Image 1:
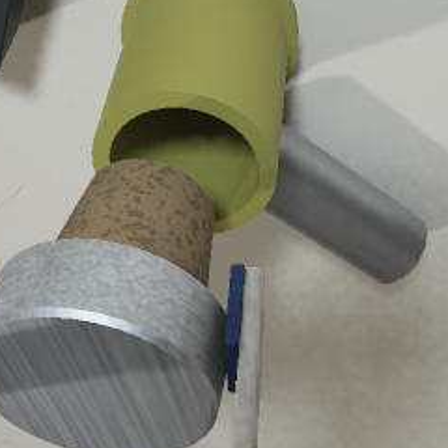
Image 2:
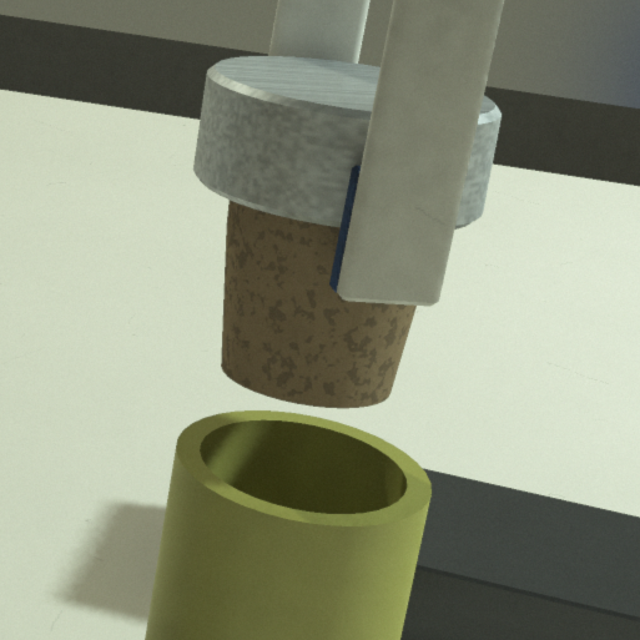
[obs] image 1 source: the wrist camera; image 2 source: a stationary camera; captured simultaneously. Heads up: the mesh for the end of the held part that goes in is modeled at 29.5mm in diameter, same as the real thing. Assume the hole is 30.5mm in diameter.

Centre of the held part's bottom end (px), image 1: (151, 209)
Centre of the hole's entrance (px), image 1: (184, 169)
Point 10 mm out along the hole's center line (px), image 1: (178, 203)
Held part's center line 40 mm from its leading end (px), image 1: (97, 376)
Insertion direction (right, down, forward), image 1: [0.05, -0.77, 0.63]
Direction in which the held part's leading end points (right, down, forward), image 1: [0.12, -0.76, 0.63]
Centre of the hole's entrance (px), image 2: (302, 464)
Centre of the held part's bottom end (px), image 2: (305, 377)
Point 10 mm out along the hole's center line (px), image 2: (314, 402)
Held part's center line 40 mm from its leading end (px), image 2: (349, 111)
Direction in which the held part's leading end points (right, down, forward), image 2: [-0.11, 0.96, 0.27]
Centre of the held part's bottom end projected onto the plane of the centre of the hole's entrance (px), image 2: (292, 449)
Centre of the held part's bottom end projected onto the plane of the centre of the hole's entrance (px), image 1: (159, 169)
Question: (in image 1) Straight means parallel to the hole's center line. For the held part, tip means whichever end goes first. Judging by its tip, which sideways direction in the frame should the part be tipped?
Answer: Left
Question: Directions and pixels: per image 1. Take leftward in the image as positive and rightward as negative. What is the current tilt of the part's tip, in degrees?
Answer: -3.7°
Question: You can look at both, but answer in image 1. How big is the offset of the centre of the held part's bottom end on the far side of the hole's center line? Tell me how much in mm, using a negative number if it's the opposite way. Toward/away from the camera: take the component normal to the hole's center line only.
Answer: 1.5
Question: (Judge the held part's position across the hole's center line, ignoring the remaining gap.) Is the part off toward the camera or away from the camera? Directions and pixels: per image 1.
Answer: away from the camera
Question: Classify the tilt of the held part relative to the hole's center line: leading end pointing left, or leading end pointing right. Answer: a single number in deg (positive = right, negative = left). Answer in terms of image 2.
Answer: 1.0
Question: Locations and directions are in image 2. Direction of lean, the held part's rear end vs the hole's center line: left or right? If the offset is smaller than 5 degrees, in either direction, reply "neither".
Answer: neither
